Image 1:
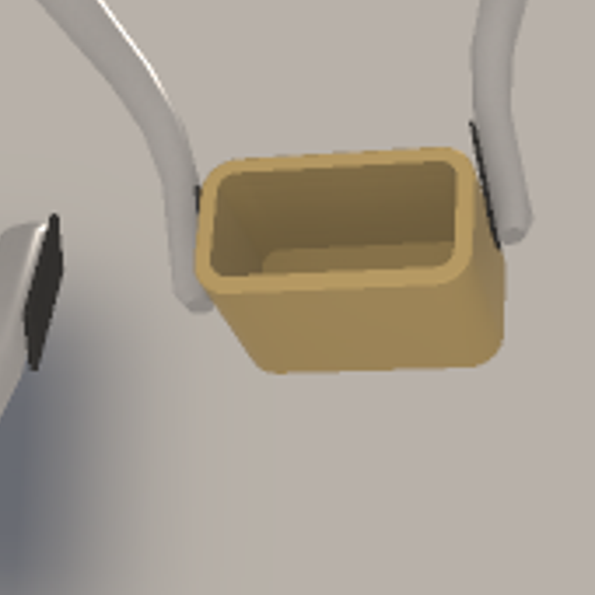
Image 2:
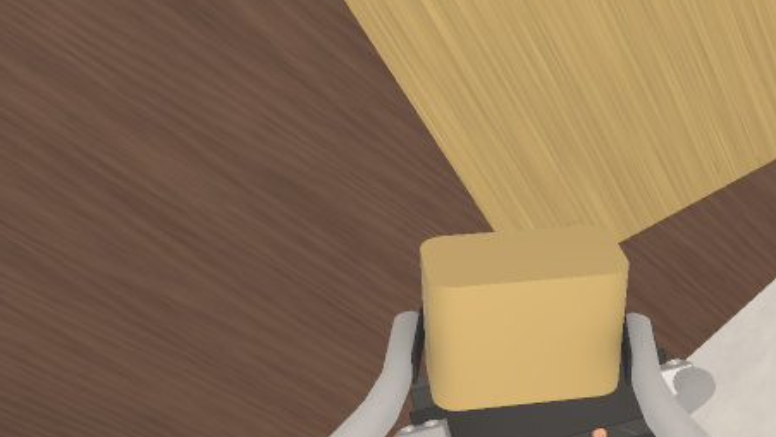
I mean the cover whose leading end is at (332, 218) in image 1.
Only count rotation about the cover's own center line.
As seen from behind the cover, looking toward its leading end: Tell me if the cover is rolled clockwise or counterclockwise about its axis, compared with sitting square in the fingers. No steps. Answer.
counterclockwise
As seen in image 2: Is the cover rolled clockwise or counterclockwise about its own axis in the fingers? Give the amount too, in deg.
11° counterclockwise
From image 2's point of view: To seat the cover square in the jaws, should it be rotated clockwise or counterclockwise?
clockwise
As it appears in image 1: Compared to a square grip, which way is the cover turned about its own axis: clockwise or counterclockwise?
clockwise
